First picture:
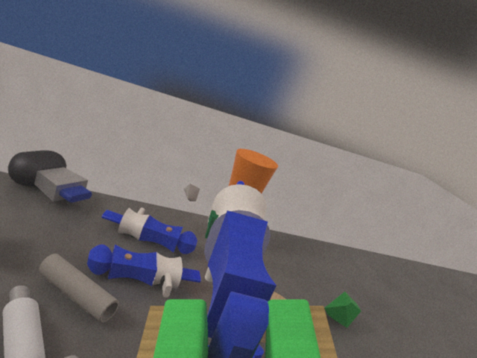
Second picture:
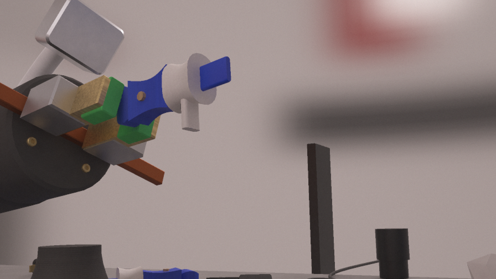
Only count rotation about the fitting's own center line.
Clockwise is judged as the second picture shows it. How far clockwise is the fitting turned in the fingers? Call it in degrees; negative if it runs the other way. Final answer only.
-18
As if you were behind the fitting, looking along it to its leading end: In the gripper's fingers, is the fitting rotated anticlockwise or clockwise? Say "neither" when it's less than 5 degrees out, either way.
Clockwise
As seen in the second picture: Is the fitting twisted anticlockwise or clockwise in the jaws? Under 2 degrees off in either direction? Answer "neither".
Anticlockwise
